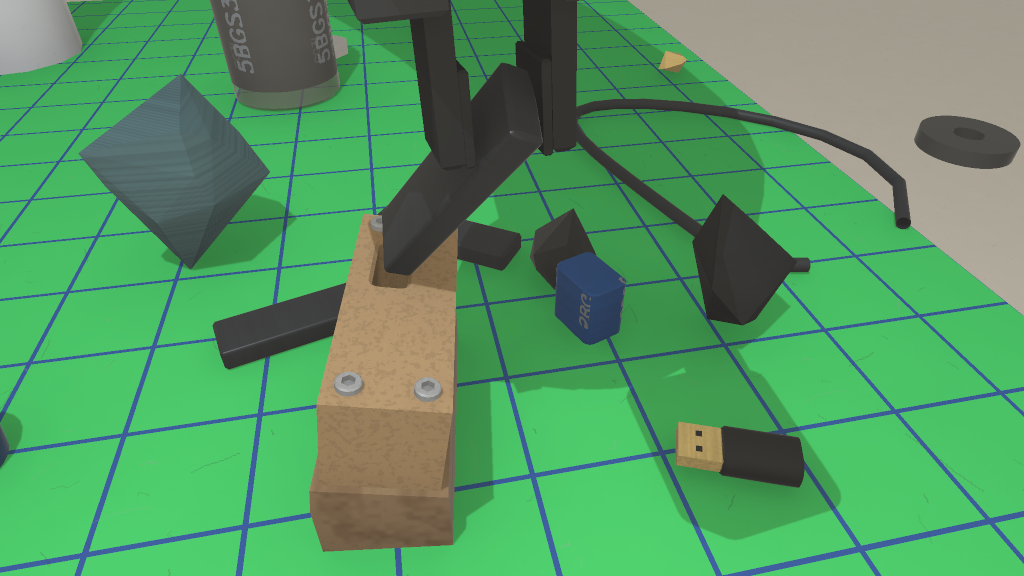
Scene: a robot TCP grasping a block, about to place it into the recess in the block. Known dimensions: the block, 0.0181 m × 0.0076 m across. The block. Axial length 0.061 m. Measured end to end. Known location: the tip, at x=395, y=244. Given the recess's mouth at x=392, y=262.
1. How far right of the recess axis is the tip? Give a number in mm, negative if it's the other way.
0.3

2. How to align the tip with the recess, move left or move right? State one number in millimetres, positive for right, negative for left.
-0.3

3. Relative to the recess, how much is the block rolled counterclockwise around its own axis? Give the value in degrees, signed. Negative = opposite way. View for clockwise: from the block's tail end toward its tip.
14

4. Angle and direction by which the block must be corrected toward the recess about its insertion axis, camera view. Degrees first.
14° clockwise

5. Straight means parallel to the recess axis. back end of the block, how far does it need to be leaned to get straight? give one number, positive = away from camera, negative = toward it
+24°

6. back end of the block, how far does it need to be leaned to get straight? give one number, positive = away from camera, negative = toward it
+24°

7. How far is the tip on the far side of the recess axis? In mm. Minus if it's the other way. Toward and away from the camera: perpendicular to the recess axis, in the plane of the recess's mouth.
0.8

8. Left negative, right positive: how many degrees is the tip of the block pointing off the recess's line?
-22°

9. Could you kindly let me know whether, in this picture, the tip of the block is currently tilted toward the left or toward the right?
The tip is tilted toward the left.

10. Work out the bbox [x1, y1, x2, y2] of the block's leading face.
[383, 215, 406, 273]

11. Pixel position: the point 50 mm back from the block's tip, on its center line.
x=494, y=133

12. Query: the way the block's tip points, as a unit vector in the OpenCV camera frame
[-0.54, 0.41, 0.73]

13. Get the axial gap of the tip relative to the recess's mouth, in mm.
5.3 mm
